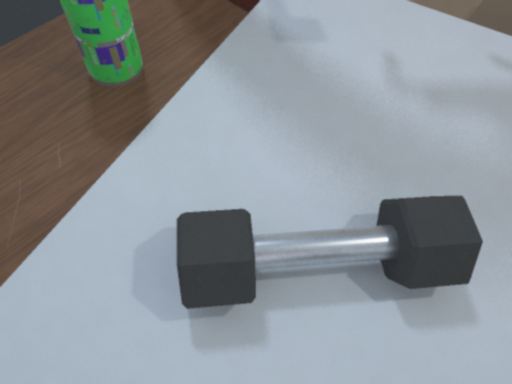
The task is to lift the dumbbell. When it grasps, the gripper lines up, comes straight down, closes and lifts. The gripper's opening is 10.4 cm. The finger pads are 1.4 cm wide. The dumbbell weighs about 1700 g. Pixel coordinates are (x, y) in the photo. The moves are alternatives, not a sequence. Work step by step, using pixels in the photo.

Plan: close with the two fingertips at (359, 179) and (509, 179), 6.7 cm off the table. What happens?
Way in: clear.
Between the pads: nothing. They close 1.1 cm short of it.
Answer: The fingers miss it, and close on air.

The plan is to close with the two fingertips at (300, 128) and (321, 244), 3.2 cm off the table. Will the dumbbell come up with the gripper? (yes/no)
Way in: a finger hits the dumbbell at (334, 239).
Answer: no
